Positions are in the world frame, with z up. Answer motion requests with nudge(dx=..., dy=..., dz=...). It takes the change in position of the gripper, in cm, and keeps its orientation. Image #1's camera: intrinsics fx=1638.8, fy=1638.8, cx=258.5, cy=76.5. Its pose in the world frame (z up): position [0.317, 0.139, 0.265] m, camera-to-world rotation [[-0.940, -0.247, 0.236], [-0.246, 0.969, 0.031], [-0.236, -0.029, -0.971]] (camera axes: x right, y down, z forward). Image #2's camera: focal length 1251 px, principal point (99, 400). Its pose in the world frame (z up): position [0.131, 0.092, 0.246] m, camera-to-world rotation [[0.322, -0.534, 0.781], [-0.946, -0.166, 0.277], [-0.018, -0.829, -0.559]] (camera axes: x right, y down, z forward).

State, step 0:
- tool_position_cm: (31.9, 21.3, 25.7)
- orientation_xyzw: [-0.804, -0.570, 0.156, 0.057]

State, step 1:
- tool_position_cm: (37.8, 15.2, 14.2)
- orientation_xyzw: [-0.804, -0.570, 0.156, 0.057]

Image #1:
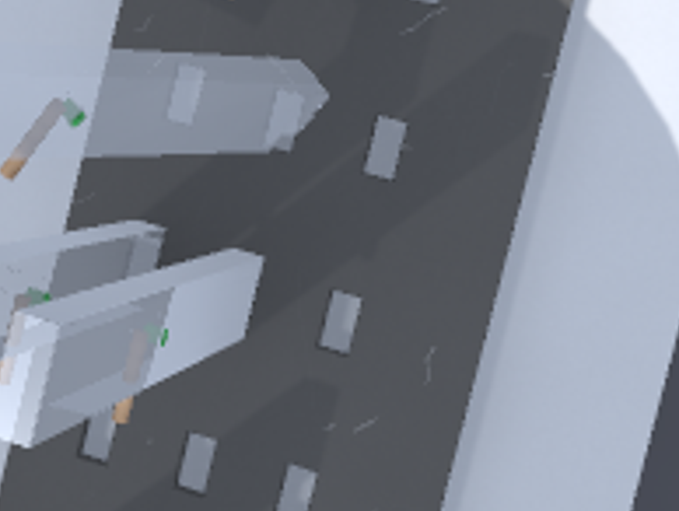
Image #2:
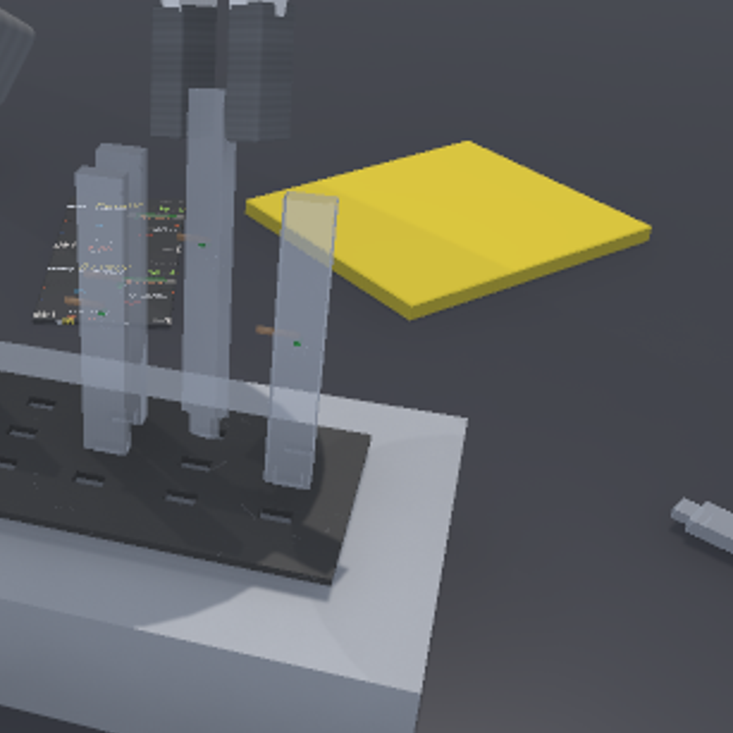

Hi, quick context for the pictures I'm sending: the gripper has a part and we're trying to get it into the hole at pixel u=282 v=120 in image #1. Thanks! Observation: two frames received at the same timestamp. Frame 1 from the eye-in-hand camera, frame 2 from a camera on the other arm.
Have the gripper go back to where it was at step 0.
nudge(dx=-5.9, dy=6.1, dz=11.5)
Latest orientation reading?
[-0.804, -0.570, 0.156, 0.057]
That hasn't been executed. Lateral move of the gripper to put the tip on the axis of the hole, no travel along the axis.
nudge(dx=0.5, dy=0.3, dz=0.0)
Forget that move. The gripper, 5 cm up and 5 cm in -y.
nudge(dx=0.0, dy=-5.0, dz=5.0)
